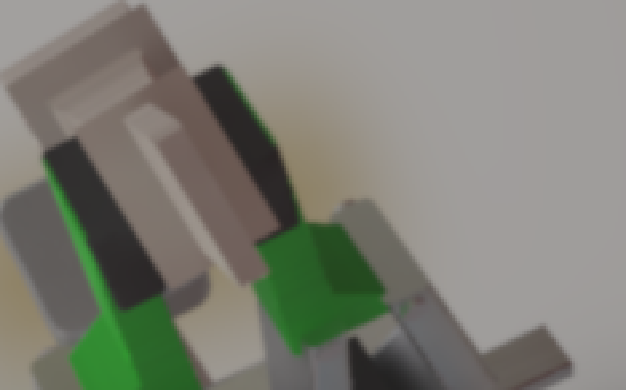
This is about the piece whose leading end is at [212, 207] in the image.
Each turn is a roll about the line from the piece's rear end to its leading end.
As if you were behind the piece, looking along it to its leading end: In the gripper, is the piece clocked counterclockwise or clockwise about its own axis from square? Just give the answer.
Clockwise

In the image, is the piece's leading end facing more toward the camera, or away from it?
Toward

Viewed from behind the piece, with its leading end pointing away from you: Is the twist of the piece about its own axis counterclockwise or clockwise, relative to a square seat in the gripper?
Clockwise
